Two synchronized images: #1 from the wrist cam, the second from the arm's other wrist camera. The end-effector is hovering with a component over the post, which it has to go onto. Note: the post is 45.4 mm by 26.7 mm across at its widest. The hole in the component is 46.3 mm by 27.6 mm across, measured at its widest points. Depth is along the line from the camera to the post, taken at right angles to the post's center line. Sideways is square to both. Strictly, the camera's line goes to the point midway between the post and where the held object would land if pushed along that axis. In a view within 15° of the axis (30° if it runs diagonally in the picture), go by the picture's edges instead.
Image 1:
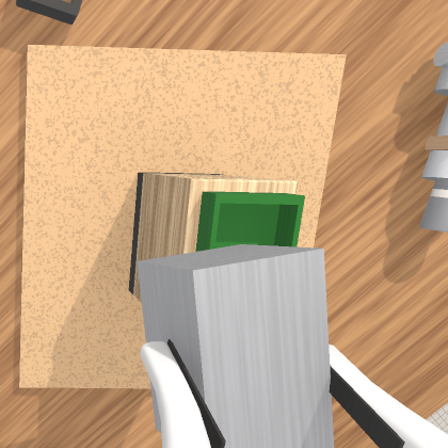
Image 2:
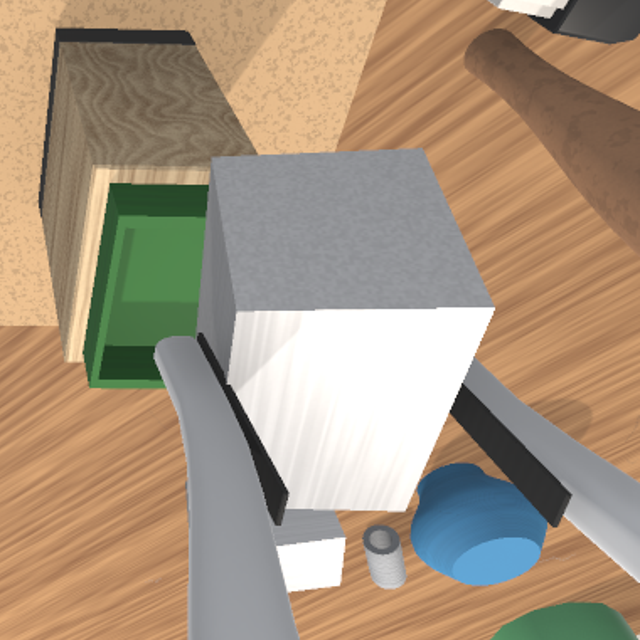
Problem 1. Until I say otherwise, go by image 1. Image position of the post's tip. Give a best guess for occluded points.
(250, 270)
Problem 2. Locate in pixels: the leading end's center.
(197, 337)
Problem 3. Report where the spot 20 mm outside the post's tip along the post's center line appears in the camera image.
(282, 285)
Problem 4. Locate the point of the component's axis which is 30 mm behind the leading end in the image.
(255, 361)
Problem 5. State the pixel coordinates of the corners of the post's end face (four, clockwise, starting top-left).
(216, 193), (305, 195), (281, 340), (198, 339)
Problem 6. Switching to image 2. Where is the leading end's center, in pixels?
(292, 265)
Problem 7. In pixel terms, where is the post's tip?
(168, 309)
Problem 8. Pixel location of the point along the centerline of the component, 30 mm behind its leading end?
(324, 397)
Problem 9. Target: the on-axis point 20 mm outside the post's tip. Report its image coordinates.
(190, 379)
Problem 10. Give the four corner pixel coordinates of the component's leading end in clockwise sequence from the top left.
(211, 155), (422, 146), (360, 354), (193, 355)
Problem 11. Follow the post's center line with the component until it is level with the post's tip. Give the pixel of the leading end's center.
(277, 235)
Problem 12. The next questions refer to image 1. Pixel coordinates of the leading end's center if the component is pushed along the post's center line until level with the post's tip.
(187, 327)
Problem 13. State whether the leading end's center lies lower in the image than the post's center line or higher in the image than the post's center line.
lower
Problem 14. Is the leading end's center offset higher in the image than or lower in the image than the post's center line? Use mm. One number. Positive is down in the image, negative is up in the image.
18.4
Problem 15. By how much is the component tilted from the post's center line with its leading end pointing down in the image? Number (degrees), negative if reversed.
7
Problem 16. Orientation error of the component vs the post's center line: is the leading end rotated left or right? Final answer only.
left
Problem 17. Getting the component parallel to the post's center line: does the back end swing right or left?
left
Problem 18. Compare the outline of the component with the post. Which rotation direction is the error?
Counterclockwise
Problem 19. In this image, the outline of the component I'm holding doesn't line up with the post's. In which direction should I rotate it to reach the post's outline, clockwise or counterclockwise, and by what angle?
Clockwise, 9°.
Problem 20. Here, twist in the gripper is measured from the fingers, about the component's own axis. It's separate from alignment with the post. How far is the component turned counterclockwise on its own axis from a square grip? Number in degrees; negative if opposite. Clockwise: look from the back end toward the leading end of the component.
10
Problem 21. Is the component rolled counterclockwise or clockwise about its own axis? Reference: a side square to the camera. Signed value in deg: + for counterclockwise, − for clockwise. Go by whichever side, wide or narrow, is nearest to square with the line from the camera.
31
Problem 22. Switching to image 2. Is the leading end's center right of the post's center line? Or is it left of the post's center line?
right
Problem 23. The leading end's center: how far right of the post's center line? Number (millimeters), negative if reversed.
24.4
